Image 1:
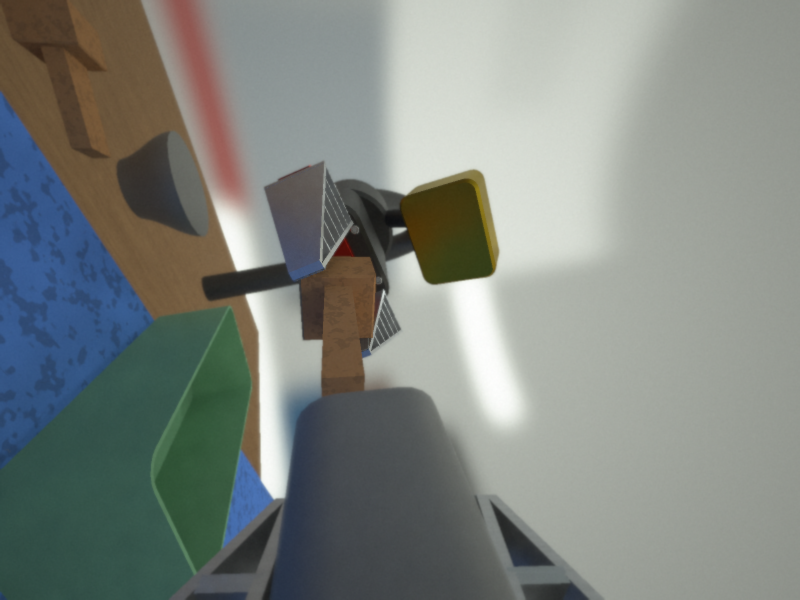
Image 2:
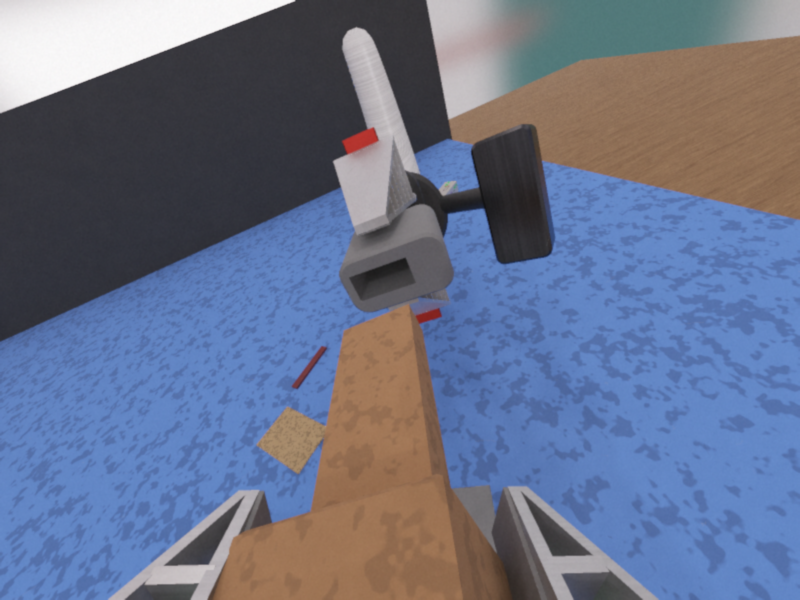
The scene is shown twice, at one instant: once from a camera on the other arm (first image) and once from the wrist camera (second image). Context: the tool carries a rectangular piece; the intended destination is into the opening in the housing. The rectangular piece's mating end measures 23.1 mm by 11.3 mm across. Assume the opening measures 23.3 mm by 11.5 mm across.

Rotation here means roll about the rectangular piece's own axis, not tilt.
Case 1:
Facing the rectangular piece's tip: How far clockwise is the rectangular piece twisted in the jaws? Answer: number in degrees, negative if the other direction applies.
26

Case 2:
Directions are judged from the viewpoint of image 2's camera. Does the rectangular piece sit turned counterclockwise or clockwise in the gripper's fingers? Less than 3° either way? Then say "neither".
Counterclockwise
